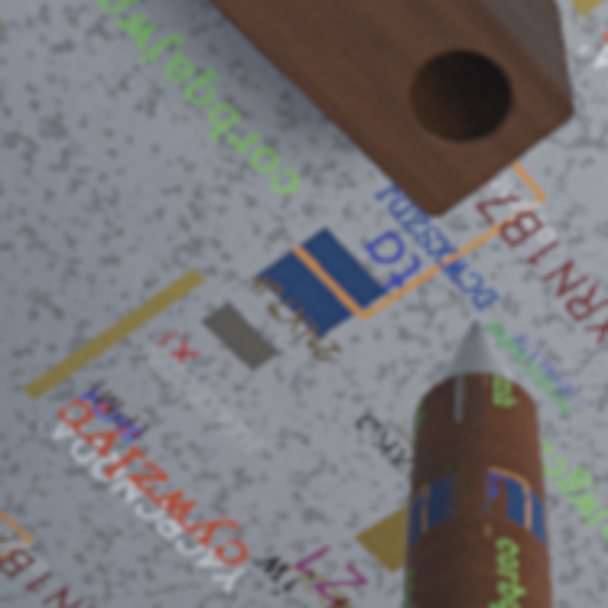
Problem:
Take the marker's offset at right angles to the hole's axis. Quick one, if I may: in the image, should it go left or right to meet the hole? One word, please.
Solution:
left
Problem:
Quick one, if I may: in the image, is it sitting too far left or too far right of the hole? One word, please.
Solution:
right
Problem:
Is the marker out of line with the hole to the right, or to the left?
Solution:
right
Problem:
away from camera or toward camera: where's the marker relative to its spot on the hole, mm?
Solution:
away from camera, 1.2 mm
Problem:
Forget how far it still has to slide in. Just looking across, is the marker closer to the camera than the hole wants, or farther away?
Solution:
farther away
